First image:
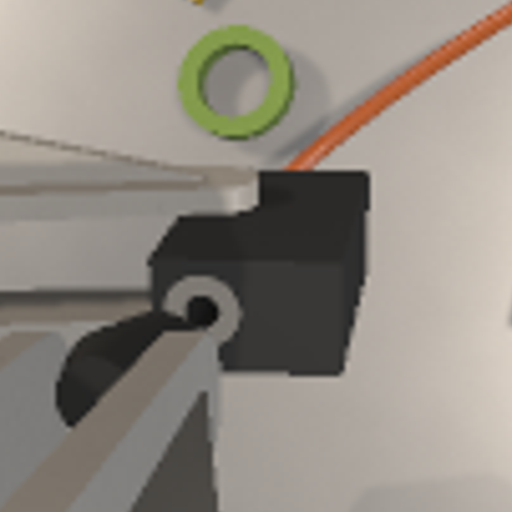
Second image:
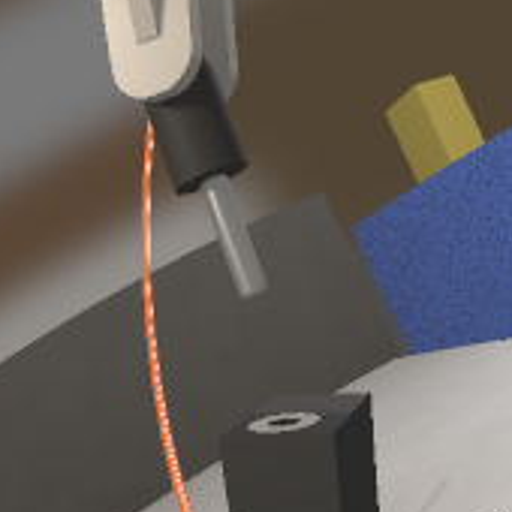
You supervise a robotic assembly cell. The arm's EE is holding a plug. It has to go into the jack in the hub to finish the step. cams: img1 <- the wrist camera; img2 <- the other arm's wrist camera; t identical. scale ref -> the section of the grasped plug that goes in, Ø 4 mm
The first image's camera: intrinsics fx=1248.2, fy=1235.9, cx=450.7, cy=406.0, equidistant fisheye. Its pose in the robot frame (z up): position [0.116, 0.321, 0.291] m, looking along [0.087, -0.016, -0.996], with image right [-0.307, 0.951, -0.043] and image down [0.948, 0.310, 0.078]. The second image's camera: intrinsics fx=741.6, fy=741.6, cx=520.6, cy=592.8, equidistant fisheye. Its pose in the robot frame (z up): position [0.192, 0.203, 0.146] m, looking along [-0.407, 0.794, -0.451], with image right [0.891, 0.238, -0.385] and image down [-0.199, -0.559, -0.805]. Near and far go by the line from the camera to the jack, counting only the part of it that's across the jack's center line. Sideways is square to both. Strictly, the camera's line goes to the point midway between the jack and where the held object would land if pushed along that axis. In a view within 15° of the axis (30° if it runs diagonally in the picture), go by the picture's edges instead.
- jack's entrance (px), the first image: [201, 311]
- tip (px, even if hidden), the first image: [197, 341]
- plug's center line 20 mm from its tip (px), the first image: [153, 365]
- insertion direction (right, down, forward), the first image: [0.02, -0.46, 0.89]
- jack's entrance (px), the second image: [284, 422]
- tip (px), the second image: [255, 295]
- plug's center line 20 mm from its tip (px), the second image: [207, 165]
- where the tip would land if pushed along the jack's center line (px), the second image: [266, 417]
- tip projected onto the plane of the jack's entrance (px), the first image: [226, 285]
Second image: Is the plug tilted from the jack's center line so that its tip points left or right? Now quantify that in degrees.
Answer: 17° right
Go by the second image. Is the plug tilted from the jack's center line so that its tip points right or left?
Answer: right
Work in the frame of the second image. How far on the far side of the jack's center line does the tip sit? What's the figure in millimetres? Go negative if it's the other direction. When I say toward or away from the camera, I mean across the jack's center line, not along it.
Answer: 4
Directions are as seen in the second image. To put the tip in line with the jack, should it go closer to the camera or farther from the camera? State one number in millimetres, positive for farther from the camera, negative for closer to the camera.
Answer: -4
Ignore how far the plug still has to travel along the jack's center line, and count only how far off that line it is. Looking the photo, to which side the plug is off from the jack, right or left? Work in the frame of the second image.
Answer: Left
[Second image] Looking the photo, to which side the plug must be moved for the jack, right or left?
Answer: Right
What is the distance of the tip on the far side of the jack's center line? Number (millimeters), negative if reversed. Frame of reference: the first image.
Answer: -5
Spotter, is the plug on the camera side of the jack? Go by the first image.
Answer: Yes
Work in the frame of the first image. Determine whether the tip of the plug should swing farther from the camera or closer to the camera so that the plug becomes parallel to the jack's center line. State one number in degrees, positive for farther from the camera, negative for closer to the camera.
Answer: -15
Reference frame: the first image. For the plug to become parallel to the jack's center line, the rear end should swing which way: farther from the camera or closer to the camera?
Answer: farther
